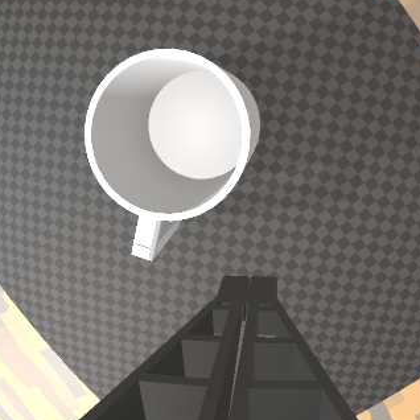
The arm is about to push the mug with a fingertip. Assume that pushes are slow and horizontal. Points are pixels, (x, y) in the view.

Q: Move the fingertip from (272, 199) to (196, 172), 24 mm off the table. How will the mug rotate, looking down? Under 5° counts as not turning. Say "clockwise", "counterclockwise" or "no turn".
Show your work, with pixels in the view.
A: In the view, it goes mostly left.
The center of mass is at (185, 138). Projected to the push's height, it's at (192, 136).
The push's line passes below the center of mass.
Pushing left, below the center of mass, turns it clockwise.
Answer: clockwise
